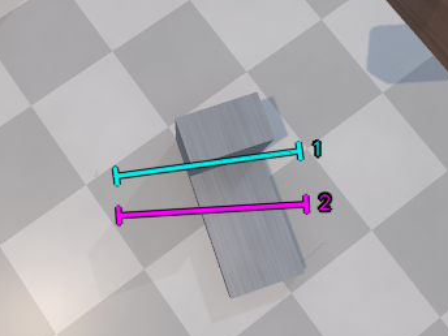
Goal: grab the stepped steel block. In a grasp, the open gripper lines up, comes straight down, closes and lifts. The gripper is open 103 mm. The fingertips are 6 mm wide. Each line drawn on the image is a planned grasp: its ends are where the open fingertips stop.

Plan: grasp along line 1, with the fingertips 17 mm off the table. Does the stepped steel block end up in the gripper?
Yes
